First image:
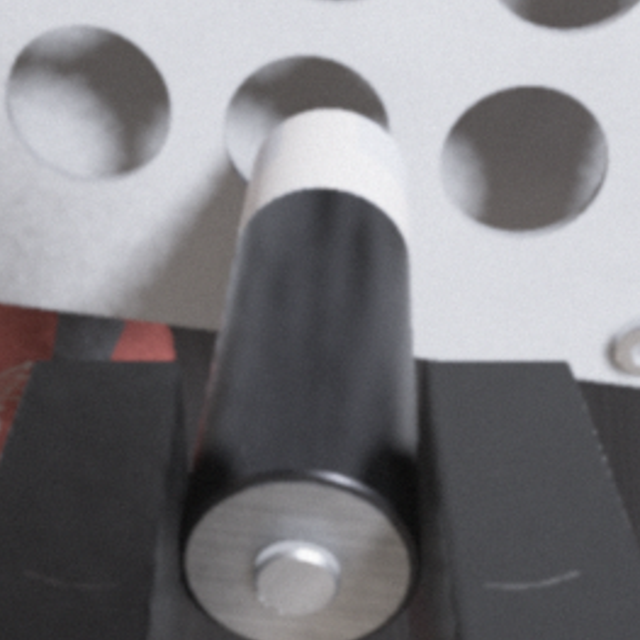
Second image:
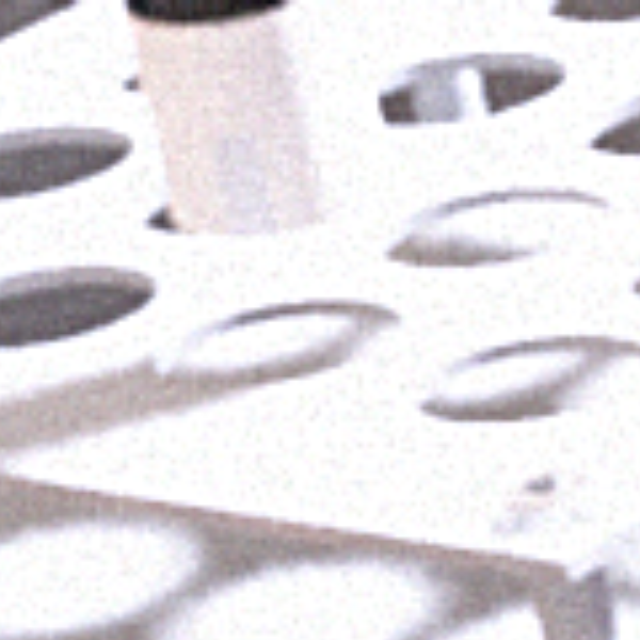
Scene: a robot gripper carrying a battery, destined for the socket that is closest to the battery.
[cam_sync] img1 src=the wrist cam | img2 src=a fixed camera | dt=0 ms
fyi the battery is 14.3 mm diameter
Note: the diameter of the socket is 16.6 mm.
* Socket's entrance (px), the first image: (306, 135)
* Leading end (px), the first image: (329, 180)
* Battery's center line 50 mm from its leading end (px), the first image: (297, 569)
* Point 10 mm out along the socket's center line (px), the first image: (300, 178)
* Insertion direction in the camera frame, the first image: [0.06, -0.50, 0.86]
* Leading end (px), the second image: (282, 203)
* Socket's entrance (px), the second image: (282, 342)
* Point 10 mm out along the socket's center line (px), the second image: (251, 200)
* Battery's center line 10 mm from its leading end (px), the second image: (248, 60)
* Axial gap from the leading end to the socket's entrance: 10.0 mm
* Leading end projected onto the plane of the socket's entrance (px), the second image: (313, 345)
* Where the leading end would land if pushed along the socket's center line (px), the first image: (332, 138)

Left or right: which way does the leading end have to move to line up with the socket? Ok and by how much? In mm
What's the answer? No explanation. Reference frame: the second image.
Left, 1.9 mm

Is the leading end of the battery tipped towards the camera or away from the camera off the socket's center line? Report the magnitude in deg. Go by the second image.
Away, 1 deg

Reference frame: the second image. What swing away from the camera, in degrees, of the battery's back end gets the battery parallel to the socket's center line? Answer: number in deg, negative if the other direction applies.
1

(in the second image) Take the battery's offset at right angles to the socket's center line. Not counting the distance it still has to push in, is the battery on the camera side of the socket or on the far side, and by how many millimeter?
On the camera side, 1.8 mm.

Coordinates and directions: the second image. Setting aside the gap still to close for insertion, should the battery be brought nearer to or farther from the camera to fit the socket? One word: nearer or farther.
farther
